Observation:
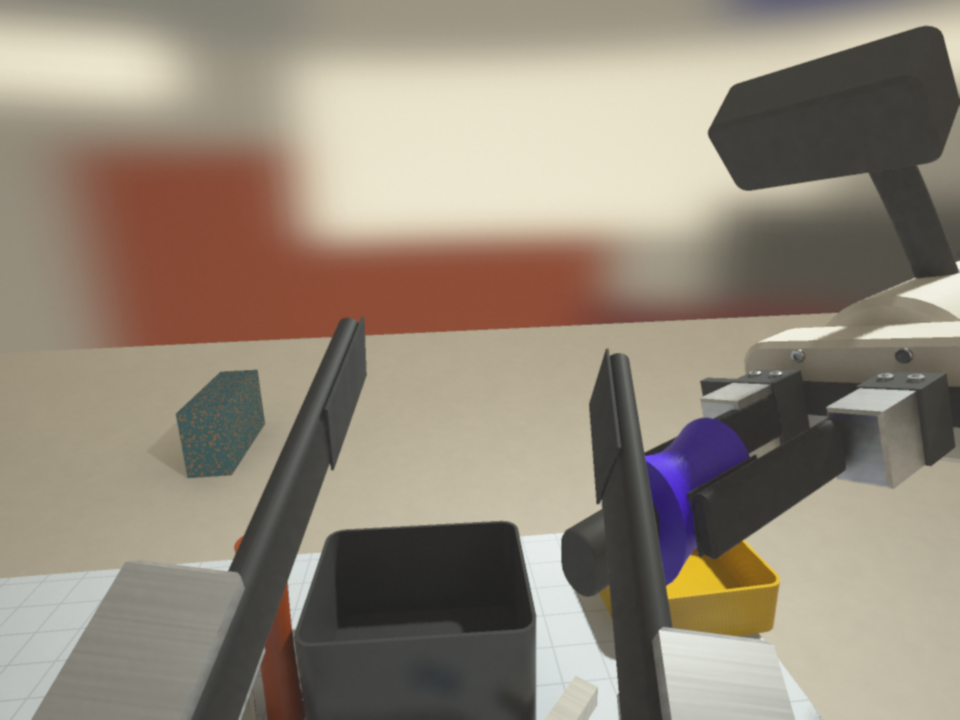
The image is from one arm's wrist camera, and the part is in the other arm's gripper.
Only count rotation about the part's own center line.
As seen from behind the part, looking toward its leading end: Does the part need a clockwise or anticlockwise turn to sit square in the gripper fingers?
Clockwise
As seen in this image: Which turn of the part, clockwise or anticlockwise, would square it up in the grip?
Anticlockwise
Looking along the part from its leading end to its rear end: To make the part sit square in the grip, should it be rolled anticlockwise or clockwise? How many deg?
15° anticlockwise
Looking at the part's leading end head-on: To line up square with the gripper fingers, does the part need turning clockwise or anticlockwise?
Anticlockwise
